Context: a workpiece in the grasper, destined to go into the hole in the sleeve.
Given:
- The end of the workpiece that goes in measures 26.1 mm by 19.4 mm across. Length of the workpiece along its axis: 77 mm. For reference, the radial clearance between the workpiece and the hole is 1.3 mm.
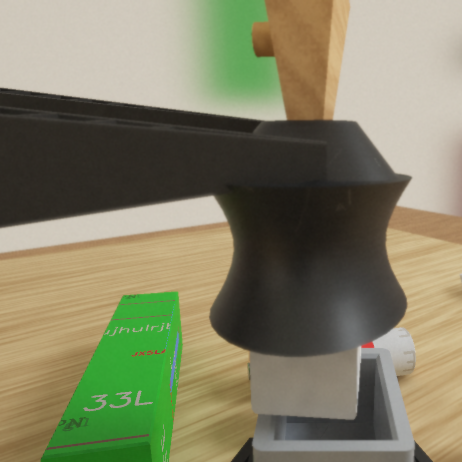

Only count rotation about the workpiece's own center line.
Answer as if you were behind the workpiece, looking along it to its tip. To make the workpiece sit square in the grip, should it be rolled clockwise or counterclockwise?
Counterclockwise
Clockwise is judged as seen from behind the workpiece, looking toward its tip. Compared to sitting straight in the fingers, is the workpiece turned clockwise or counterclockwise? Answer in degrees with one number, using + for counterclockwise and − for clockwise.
-6.4
